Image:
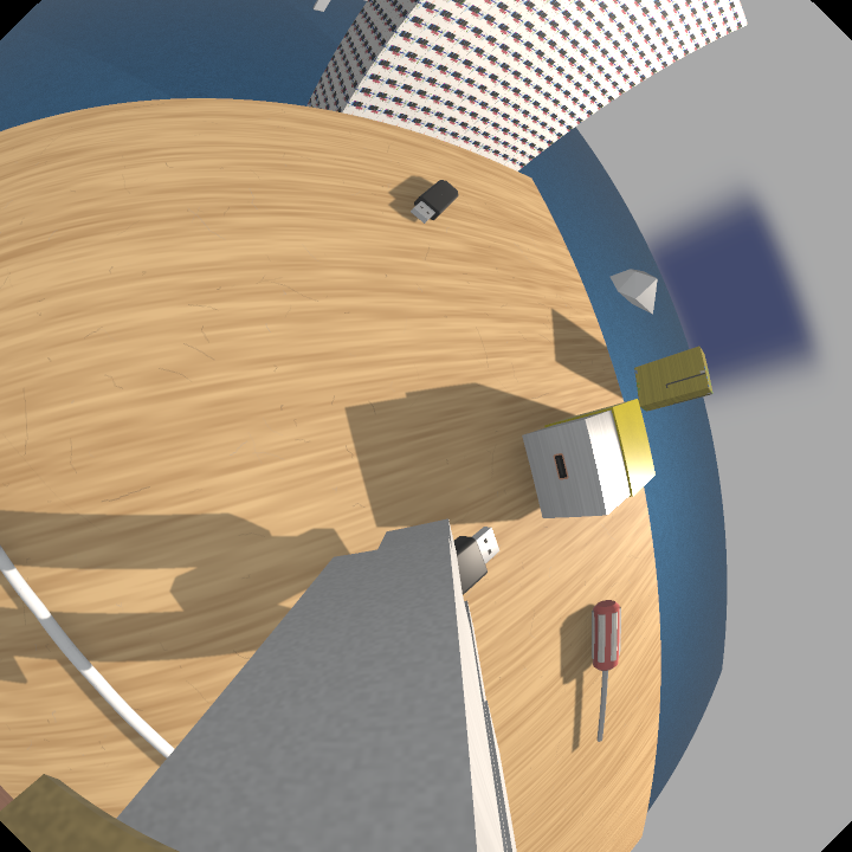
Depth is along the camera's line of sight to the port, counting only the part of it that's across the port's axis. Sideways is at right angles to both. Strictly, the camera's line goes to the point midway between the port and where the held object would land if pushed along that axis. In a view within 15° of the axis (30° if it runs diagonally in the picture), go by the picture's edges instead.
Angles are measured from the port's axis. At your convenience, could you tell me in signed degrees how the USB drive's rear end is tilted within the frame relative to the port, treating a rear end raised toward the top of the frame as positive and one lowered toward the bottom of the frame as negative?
-10°
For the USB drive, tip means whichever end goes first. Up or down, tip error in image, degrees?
Up 10°
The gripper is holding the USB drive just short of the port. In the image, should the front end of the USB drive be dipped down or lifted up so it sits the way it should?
down
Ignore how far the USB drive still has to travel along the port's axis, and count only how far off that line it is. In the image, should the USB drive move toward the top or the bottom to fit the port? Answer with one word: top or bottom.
top
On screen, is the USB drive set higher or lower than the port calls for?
lower
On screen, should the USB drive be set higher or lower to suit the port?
higher
